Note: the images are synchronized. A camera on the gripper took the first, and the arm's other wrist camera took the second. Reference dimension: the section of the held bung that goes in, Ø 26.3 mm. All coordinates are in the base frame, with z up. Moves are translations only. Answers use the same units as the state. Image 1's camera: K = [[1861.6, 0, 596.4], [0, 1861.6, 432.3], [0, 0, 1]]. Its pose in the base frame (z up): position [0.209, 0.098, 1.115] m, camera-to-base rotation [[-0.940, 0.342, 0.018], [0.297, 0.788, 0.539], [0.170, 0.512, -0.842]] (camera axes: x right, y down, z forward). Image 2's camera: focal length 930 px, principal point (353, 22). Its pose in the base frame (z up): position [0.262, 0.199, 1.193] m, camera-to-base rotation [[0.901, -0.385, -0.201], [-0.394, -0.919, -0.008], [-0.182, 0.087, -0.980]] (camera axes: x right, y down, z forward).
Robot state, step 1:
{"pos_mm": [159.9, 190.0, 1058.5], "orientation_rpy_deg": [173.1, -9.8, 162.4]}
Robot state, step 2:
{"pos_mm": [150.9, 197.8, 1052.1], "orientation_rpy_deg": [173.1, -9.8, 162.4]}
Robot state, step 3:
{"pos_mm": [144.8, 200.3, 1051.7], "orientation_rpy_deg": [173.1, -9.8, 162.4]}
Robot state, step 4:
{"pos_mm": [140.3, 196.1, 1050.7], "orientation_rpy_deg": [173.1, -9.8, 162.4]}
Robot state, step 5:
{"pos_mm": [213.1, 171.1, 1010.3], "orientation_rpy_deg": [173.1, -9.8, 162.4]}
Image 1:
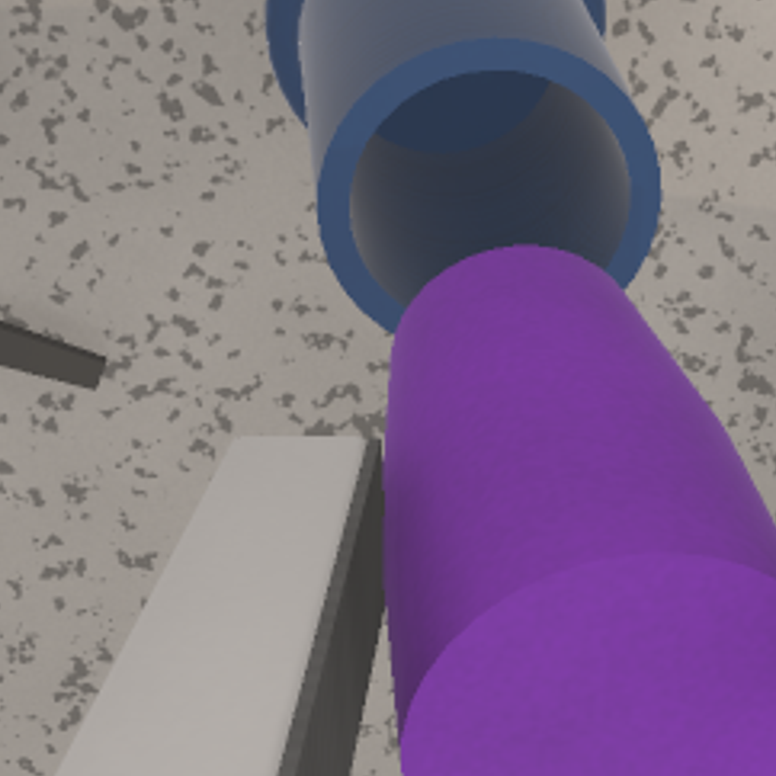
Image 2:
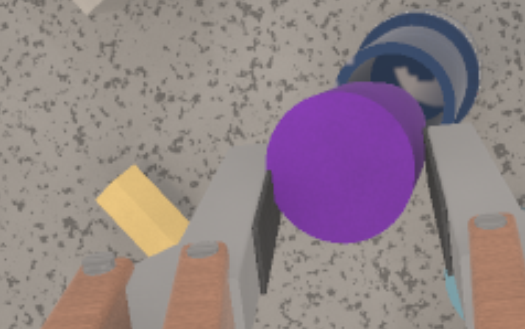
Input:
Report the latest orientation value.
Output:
[173.1, -9.8, 162.4]

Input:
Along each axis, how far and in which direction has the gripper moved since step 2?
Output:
[62.2, -26.7, -41.8]

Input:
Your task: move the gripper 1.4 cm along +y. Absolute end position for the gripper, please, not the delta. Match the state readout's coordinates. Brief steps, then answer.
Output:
Now at [213.1, 171.1, 1010.3]
Move by [0.0, 14.0, 0.0]
x: 213.1 + 0.0 = 213.1
y: 171.1 + 14.0 = 185.1
z: 1010.3 + 0.0 = 1010.3
So: [213.1, 185.1, 1010.3]
